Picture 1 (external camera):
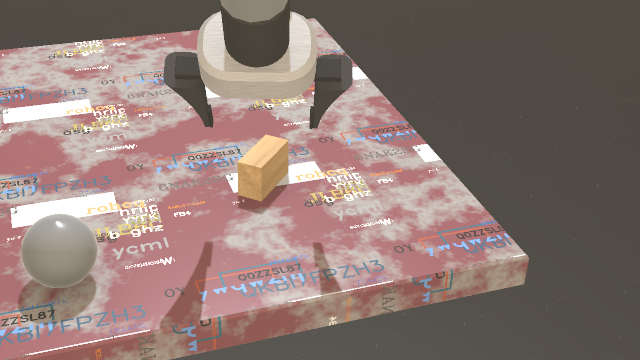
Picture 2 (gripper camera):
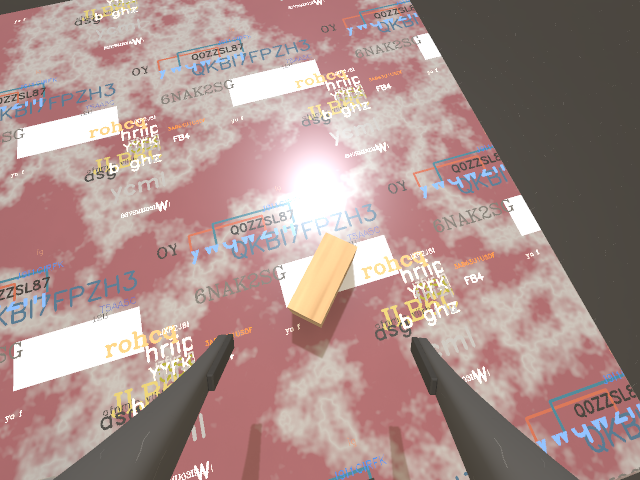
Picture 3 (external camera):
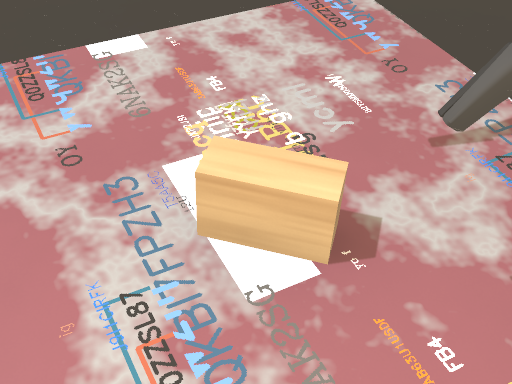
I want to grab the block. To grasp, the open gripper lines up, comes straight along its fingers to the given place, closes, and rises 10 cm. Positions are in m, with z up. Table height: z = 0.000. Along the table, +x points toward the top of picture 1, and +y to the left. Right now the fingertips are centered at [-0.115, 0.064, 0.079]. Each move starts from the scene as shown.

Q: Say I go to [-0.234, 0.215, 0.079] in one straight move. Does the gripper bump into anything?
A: No.

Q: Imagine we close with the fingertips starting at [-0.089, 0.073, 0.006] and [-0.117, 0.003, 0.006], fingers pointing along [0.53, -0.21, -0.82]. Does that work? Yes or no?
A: No

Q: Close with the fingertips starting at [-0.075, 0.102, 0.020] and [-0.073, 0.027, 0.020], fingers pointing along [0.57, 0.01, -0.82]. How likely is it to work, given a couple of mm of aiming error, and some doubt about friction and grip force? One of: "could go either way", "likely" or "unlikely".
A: likely

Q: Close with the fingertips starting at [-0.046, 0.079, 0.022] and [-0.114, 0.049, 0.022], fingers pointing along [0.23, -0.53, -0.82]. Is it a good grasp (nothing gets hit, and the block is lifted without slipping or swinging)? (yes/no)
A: yes

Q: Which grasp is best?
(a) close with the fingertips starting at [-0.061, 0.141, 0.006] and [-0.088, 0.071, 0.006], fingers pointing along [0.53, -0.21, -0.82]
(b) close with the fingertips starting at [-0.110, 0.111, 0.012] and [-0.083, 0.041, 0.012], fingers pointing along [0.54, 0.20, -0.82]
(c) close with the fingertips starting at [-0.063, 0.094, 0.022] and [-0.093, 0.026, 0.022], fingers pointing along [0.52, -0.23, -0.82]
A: (c)
